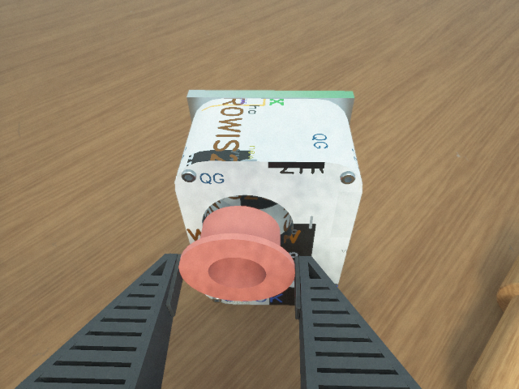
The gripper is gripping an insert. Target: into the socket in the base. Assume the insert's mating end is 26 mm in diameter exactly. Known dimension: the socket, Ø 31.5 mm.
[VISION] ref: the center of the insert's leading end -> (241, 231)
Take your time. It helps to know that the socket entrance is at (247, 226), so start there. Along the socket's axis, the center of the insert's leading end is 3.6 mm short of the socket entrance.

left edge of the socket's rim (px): (202, 222)
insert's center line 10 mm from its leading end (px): (238, 257)
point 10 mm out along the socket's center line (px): (245, 250)
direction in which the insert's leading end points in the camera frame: [0.03, -0.72, 0.70]
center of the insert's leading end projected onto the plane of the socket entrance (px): (242, 223)
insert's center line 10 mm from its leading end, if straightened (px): (238, 256)
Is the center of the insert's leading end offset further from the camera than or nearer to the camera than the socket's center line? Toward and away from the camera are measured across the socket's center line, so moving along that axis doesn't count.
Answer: nearer
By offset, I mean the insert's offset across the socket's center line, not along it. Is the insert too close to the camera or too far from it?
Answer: Too close
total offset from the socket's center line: 2.5 mm
